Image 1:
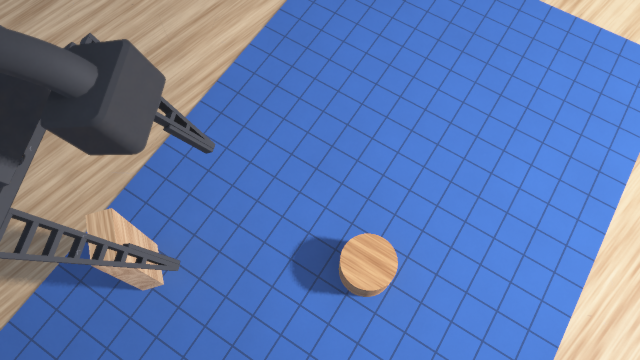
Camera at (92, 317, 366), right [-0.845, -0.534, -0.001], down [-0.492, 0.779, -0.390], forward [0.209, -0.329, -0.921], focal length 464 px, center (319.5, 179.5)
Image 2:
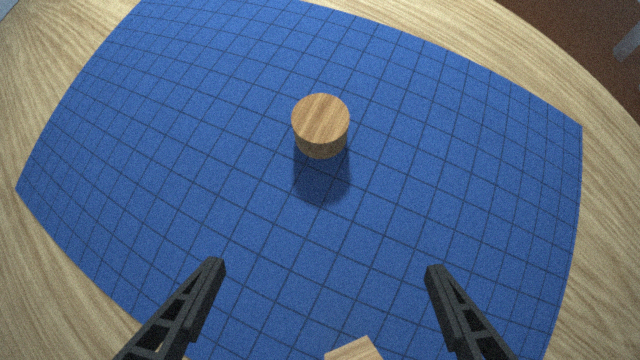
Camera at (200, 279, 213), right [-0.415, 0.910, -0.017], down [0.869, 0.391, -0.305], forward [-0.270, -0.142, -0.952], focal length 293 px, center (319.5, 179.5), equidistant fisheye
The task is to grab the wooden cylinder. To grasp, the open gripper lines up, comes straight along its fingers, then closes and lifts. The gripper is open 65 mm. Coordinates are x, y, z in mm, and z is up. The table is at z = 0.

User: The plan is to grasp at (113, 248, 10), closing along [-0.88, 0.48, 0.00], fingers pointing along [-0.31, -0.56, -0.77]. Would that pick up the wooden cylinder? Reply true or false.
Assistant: false
